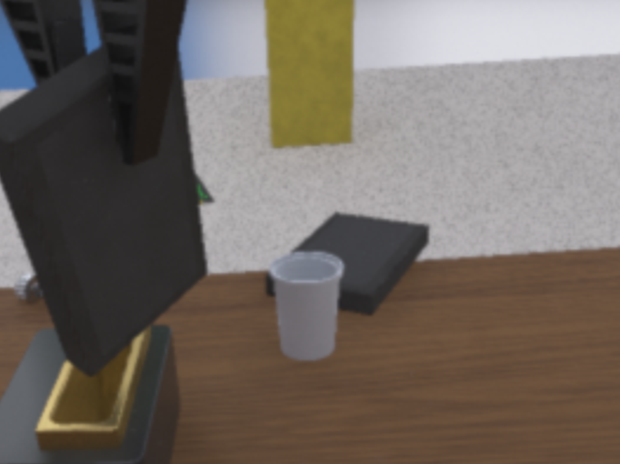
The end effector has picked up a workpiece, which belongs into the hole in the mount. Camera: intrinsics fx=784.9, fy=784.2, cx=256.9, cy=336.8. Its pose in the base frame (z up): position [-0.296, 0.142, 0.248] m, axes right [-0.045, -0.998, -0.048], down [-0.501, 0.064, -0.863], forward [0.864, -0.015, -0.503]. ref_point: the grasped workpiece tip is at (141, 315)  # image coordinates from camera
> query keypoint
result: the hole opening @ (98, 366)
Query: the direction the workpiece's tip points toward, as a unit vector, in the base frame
[0.35, -0.01, -0.94]

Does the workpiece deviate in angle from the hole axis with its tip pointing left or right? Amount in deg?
4° right

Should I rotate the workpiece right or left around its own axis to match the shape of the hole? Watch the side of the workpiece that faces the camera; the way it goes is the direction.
Right

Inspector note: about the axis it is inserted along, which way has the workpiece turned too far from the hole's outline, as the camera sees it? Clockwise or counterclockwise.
clockwise

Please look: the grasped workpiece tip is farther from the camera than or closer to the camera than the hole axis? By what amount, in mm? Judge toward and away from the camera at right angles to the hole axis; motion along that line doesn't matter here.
3.7 mm farther

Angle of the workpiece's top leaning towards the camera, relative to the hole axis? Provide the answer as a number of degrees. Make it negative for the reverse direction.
20

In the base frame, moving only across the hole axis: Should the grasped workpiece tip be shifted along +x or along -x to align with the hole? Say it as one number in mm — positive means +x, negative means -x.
-6.5

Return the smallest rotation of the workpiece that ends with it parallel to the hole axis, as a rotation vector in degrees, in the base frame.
[1, 20, 0]

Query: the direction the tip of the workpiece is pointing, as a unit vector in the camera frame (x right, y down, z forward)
[0.04, 0.63, 0.77]

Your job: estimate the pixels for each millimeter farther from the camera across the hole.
1.6

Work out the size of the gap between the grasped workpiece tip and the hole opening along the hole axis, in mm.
13.9

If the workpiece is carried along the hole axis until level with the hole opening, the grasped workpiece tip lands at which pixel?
(146, 352)
